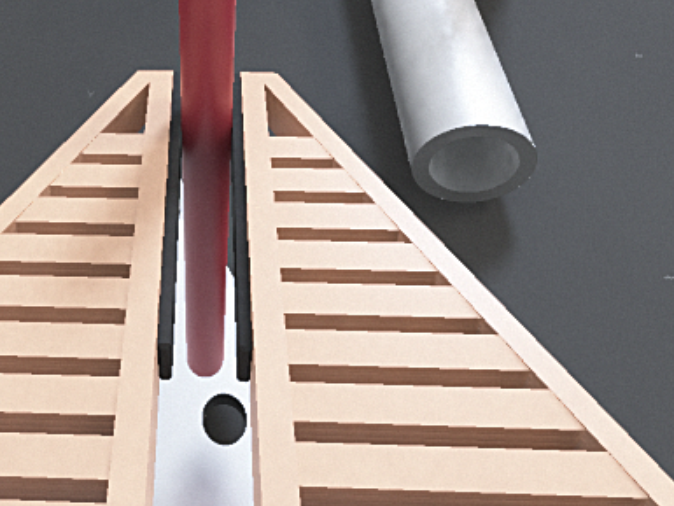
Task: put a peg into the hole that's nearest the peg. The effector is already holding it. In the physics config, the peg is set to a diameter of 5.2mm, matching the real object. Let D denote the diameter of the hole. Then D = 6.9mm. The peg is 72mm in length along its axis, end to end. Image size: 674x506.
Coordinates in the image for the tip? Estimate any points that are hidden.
x=205, y=356

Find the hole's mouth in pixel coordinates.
x=224, y=418

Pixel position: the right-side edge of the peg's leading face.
x=223, y=357

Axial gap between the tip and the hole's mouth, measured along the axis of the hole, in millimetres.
19.0 mm

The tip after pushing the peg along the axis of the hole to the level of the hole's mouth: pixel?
x=204, y=418

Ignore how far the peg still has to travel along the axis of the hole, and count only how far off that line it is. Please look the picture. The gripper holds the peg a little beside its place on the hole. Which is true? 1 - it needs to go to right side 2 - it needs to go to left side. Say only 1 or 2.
1
